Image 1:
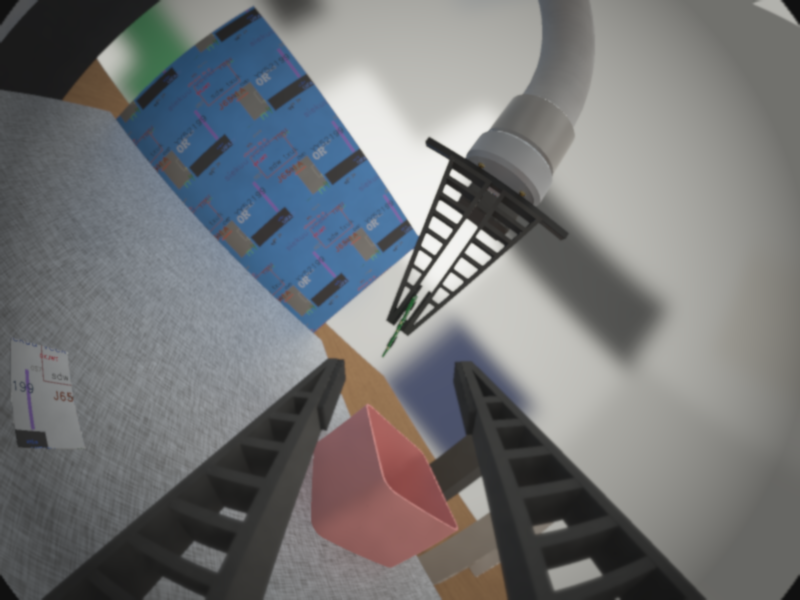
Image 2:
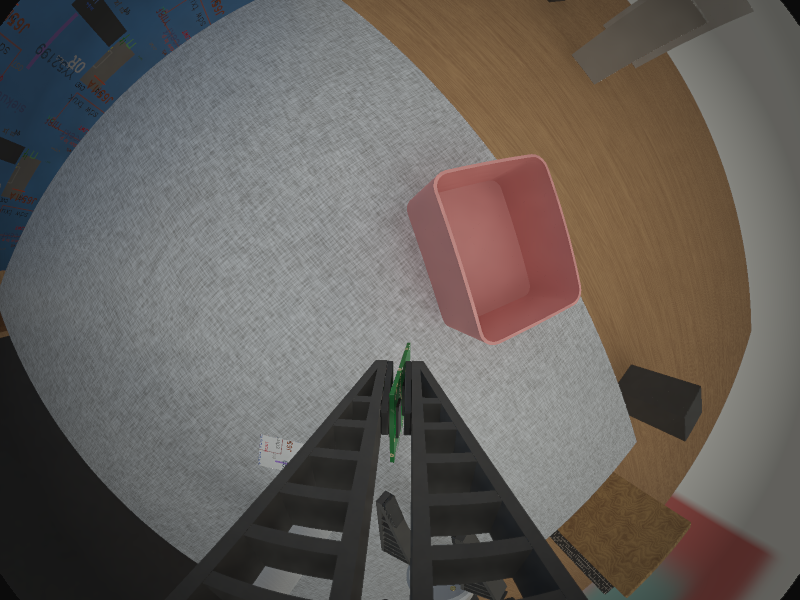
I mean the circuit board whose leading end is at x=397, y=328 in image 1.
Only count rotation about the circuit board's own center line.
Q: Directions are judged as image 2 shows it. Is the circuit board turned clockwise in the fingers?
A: yes
